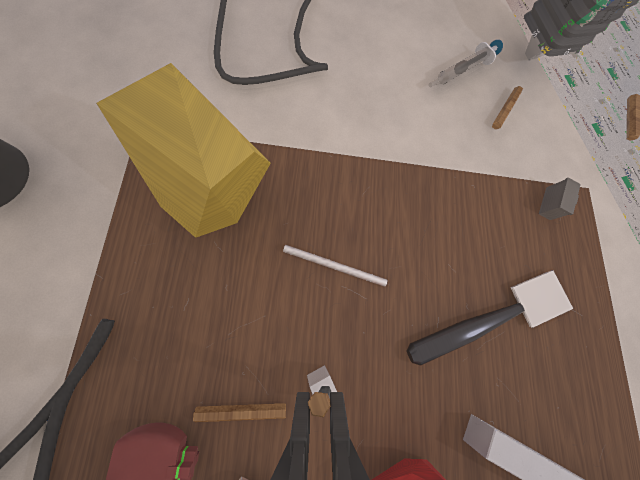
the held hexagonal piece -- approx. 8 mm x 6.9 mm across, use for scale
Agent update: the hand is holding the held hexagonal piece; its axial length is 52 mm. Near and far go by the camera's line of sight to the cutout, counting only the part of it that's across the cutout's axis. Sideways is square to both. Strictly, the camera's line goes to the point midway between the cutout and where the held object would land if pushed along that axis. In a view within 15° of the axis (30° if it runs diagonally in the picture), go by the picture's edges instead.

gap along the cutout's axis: 7 mm
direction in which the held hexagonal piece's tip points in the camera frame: [0.04, 0.53, 0.85]
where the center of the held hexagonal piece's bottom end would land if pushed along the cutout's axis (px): [321, 395]
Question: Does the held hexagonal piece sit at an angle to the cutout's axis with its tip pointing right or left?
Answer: right
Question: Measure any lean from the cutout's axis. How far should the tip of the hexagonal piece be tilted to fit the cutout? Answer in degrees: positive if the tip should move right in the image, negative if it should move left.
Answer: -2°
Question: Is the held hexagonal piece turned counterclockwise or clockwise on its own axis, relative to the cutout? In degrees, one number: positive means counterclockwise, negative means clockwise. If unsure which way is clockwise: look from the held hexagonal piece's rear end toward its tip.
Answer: -4
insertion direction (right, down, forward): [-0.12, 0.23, 0.97]
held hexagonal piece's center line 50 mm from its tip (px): [319, 404]
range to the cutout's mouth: 16.1 cm
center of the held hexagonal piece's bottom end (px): [323, 400]
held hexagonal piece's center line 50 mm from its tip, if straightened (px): [343, 462]
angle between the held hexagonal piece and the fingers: 32°
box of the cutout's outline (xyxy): [317, 385, 332, 400]
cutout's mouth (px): [325, 393]
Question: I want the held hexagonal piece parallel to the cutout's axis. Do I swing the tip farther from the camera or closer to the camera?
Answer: closer
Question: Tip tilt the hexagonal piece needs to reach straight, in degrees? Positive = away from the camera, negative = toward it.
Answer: -21°
